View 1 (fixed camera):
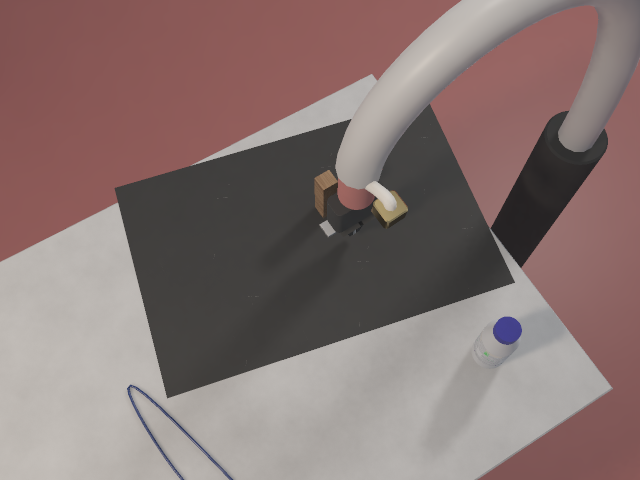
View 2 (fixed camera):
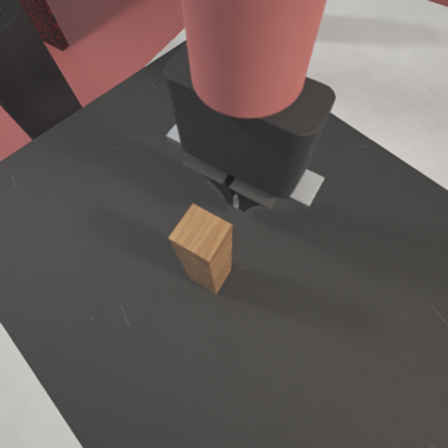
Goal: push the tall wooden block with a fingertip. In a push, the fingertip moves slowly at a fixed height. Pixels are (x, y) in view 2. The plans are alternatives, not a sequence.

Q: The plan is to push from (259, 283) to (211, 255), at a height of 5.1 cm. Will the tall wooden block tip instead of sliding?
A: Yes

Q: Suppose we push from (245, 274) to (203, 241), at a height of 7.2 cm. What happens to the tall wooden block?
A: It starts to tip over.
